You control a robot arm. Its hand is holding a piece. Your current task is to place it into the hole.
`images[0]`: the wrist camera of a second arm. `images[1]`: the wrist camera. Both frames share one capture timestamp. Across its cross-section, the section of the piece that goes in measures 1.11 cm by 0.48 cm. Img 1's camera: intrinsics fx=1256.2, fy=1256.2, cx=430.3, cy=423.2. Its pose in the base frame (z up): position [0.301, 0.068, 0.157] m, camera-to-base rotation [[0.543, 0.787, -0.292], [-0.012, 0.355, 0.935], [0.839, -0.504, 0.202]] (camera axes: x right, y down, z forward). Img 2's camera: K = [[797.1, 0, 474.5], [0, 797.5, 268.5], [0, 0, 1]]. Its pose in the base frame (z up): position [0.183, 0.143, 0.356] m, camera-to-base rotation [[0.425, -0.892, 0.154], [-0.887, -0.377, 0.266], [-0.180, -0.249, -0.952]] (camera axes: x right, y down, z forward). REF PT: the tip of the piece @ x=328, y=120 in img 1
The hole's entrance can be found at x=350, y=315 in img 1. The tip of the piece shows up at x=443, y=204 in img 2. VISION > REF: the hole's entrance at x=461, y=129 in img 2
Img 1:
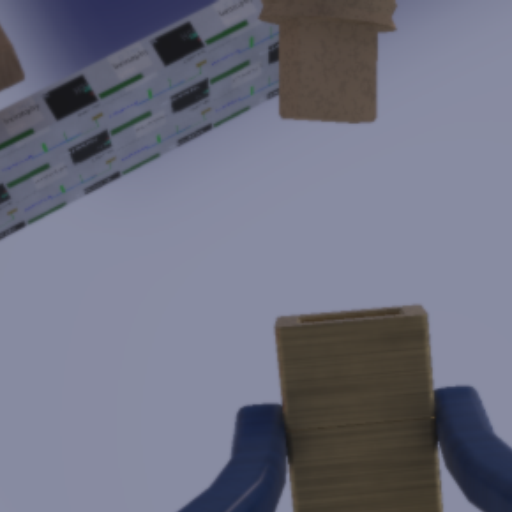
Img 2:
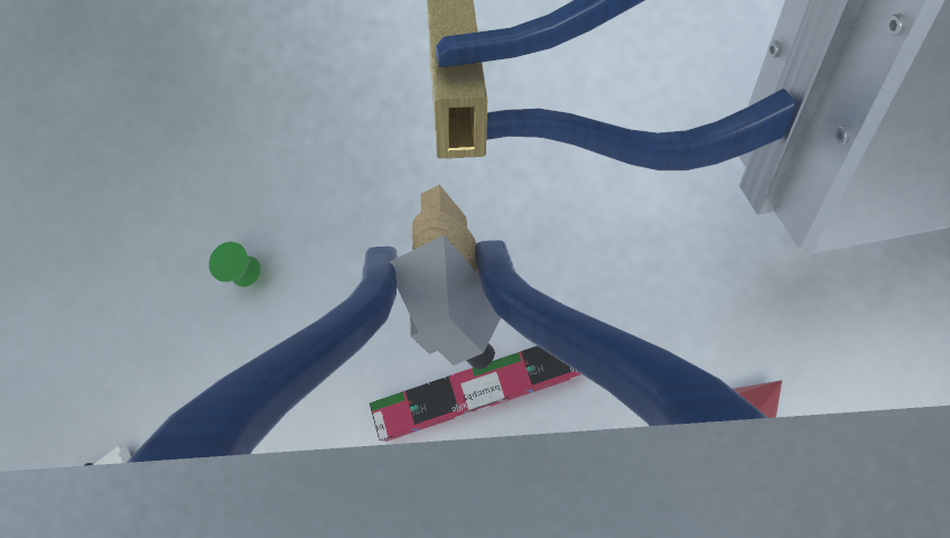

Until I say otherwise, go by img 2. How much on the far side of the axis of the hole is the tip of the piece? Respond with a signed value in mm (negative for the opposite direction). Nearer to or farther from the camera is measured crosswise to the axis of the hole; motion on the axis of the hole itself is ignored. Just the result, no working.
0
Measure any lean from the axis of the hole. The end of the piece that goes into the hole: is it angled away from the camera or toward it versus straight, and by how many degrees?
Away from the camera, 5.8°
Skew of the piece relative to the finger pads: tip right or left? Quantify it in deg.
Right, 1.1°
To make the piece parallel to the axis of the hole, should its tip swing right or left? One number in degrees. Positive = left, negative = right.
0.8
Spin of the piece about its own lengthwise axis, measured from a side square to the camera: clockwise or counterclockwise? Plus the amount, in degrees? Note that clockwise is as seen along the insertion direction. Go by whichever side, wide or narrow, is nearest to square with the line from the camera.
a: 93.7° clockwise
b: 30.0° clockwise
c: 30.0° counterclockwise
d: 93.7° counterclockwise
c
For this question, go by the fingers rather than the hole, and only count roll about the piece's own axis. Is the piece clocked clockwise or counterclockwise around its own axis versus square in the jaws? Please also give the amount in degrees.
Counterclockwise, 30.9°
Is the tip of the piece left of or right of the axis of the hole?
Left
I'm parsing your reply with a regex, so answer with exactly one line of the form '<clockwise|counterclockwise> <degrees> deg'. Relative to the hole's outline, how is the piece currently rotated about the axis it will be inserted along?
counterclockwise 31.0 deg
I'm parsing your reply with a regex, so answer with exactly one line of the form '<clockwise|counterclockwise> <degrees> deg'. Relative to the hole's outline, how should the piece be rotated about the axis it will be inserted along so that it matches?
clockwise 31.0 deg
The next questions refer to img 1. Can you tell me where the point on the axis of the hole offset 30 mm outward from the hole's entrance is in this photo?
x=327, y=62
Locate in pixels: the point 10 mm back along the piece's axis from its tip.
x=328, y=36
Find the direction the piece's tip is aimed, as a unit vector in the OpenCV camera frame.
[-0.02, 0.98, 0.17]
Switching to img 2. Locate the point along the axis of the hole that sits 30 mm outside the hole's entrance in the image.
x=471, y=223
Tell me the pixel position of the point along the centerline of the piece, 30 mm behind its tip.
x=449, y=307
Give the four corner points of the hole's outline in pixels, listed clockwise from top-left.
x=448, y=109, x=474, y=107, x=473, y=148, x=449, y=149
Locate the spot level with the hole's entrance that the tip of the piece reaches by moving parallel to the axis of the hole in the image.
x=437, y=131
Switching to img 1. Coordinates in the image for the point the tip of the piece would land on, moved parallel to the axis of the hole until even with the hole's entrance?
x=345, y=311
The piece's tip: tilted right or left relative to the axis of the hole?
Left
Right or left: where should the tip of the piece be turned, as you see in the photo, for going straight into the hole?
right
